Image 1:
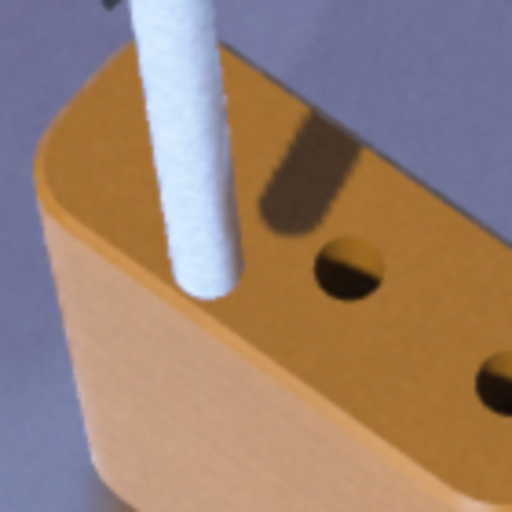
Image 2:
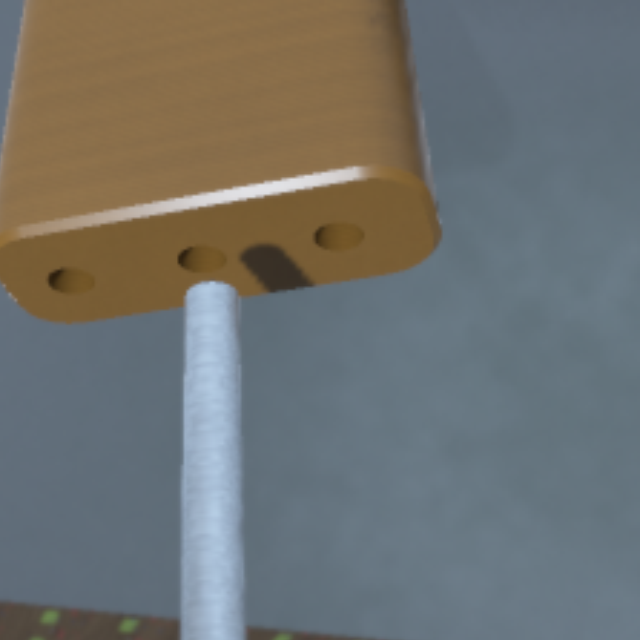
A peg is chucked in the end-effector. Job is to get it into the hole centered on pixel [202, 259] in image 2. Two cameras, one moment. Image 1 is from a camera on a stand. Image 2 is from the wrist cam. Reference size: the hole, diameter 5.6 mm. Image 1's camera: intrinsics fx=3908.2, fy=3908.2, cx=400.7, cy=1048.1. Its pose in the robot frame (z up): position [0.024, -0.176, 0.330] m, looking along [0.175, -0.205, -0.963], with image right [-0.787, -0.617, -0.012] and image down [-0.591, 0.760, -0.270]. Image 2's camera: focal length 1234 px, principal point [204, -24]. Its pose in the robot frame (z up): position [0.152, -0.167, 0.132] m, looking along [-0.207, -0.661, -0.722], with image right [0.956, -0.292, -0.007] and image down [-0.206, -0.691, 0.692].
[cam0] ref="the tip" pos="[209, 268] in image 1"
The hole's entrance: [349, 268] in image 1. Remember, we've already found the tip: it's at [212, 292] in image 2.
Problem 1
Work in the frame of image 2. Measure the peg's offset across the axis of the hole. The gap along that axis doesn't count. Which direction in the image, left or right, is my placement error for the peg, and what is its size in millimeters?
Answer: Right, 1.1 mm

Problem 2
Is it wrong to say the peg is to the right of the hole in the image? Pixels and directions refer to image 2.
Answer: No

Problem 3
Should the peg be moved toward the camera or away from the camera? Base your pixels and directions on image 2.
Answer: away from the camera
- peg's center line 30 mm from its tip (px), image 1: [179, 62]
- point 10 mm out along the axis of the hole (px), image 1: [345, 207]
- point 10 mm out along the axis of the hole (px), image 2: [201, 338]
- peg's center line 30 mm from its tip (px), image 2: [213, 608]
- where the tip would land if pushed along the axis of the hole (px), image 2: [212, 198]
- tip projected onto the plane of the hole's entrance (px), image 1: [217, 336]

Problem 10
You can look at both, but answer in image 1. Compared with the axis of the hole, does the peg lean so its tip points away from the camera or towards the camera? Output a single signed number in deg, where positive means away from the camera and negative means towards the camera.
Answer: 0

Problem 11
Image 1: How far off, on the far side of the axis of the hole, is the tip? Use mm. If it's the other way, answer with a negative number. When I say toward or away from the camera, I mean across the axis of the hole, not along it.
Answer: -4.8

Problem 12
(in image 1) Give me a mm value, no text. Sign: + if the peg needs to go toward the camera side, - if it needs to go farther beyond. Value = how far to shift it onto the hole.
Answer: -4.8
